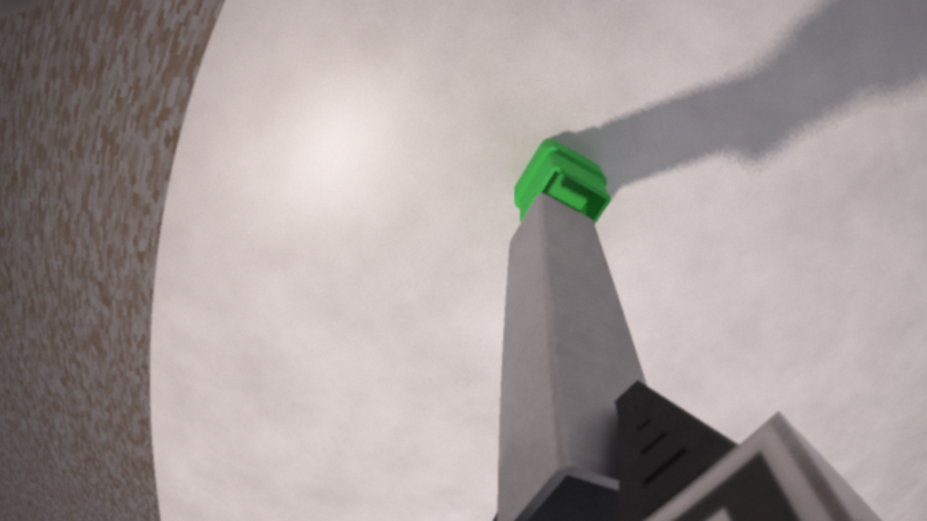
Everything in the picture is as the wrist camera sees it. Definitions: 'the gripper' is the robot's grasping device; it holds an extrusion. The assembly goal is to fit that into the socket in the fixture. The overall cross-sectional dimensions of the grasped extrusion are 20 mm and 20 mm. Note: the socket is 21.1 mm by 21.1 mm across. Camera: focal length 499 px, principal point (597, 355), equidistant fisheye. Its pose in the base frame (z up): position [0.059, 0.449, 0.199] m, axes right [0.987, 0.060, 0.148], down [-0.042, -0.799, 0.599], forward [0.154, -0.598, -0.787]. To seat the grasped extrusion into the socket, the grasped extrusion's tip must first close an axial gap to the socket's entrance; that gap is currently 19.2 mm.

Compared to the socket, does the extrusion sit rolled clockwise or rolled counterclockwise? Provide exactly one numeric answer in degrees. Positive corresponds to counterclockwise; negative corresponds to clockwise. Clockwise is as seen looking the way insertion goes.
1
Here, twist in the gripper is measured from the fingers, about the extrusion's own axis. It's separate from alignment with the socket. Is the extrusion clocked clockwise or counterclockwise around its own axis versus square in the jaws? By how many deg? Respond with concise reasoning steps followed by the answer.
Across its tip, its midline runs from (523, 218) to (578, 247)
Square in the fingers, that would run from (527, 213) to (574, 252)
So it's rolled about 13° counterclockwise
=> 13° counterclockwise
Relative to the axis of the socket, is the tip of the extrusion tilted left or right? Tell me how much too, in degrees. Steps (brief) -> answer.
Tip at (551, 233)
50 mm back along its center line: (561, 317)
If it were straight, that would be at (566, 320)
The difference has a component of 4.5 px left
At about 4.48 px/mm, that's 4.5 / 4.48 = 1.0 mm
Its tail end leans asin(1.0 / 50) = 1° that way, so its tip points right
=> 1° right
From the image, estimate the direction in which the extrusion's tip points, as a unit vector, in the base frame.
[0.02, -0.02, -1.00]
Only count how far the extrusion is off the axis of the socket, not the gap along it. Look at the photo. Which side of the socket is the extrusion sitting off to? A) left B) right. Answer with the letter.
A
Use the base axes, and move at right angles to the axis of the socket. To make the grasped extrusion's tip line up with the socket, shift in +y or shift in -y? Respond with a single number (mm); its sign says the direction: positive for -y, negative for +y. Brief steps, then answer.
Move right ≈ 6.1 mm, along [0.98, 0.22, 0.00]
Move away from the camera ≈ 0.9 mm, along [0.22, -0.98, 0.00]
y: 6.1 × 0.22 + 0.9 × -0.98 = 0.5 mm
=> -0.5
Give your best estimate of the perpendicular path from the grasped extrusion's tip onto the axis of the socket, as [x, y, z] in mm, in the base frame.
[6.1, 0.4, 0.0]
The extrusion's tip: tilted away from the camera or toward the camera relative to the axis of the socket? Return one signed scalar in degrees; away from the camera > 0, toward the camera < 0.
1
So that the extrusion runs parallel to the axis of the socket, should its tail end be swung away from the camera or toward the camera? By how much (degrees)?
1° away
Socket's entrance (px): (565, 210)
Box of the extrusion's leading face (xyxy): [507, 191, 595, 272]
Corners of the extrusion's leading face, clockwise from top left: (539, 191), (595, 221), (562, 272), (507, 245)
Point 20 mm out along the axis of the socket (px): (571, 232)
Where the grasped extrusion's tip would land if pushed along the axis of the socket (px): (547, 211)
